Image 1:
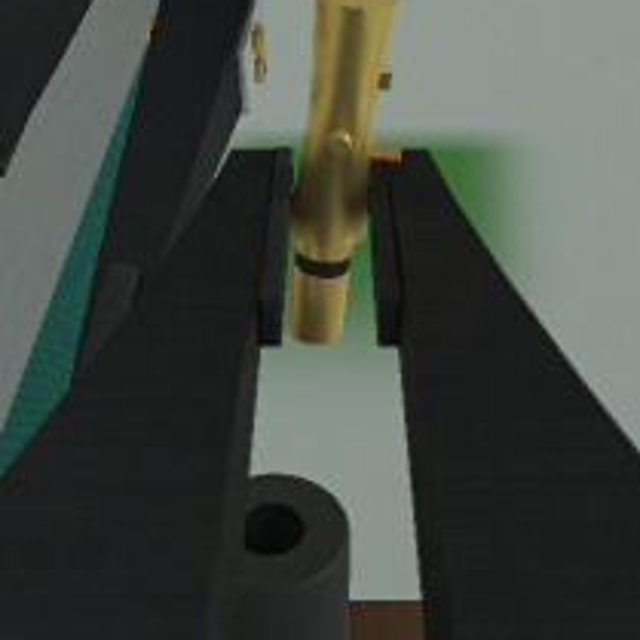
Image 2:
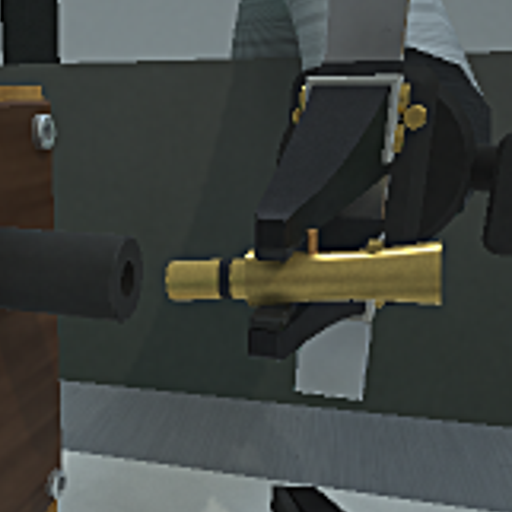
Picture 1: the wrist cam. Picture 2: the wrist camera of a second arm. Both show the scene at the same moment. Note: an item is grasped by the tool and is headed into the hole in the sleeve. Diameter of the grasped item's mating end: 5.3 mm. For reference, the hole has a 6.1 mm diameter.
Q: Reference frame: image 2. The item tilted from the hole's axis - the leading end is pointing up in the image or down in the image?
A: Down
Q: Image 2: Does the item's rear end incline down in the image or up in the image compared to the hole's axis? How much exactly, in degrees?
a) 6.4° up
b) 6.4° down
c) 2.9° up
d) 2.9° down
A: a
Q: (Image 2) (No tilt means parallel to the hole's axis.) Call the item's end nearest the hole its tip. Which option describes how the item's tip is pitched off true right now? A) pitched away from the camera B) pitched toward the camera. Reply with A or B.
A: A
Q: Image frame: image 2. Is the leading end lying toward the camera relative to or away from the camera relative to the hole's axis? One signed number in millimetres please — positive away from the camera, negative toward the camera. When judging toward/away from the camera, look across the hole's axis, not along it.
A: -13.1
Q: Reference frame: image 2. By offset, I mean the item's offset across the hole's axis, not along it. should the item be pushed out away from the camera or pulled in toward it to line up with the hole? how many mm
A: pushed out away from the camera, 13.1 mm
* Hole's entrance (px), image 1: (270, 527)
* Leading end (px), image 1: (313, 329)
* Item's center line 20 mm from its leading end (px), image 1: (338, 137)
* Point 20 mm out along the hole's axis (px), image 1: (266, 325)
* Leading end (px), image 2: (172, 280)
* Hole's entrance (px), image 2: (128, 279)
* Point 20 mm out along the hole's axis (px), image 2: (252, 290)
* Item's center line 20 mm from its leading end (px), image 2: (321, 276)
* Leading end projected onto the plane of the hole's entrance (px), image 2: (97, 274)
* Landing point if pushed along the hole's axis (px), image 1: (314, 430)
